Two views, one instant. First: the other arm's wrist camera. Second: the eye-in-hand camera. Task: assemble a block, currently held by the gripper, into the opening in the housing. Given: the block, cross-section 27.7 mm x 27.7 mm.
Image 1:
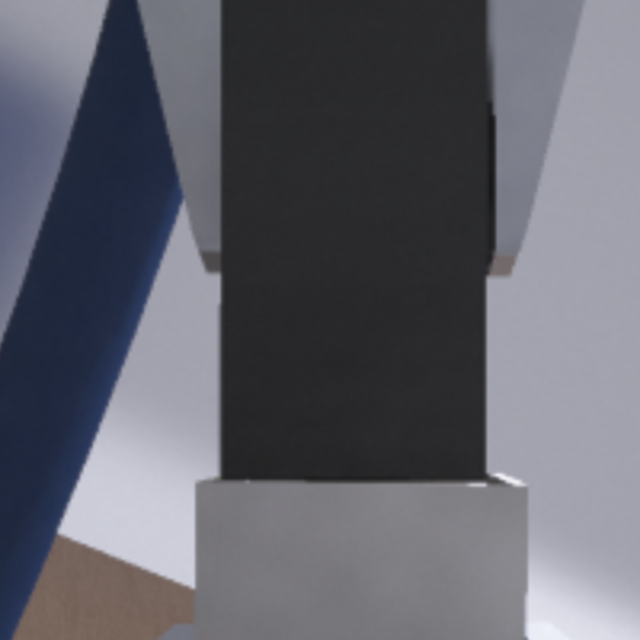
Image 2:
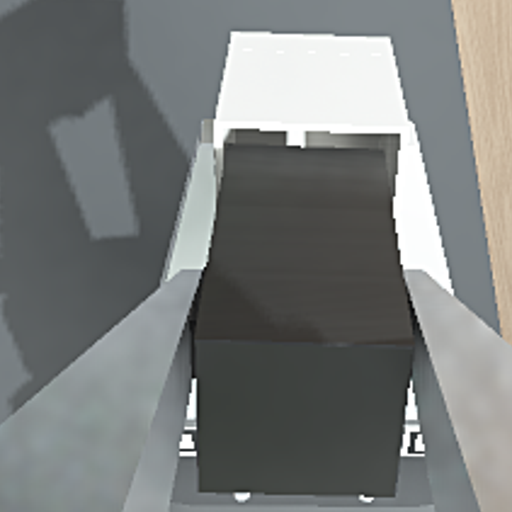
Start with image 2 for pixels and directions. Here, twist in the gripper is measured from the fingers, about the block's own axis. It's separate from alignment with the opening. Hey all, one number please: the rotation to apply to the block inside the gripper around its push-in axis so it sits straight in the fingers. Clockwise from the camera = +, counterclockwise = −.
-2°
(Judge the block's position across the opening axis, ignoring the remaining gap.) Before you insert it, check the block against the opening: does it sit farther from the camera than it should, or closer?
Farther
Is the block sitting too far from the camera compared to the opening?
Yes
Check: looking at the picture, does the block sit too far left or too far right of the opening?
Too far left
